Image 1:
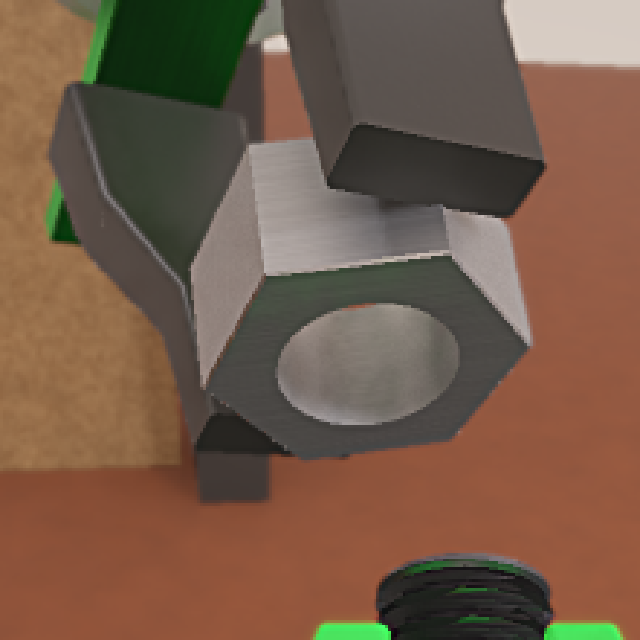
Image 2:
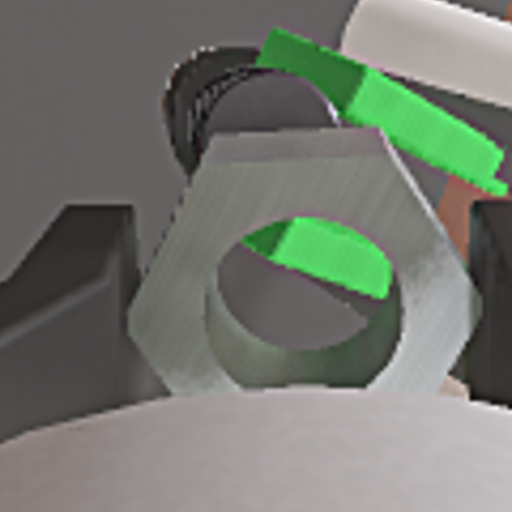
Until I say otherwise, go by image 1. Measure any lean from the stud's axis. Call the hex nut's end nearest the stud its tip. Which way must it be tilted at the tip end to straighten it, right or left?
left

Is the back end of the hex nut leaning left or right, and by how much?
Left, 8°

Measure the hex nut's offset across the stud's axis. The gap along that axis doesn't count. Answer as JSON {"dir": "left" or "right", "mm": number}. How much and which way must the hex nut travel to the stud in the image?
{"dir": "right", "mm": 11}

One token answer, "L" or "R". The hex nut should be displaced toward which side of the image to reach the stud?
R

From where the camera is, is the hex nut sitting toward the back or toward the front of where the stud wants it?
front

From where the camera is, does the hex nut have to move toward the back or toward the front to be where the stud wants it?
back

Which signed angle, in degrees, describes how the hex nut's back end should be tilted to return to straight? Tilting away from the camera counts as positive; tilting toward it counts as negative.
-4°
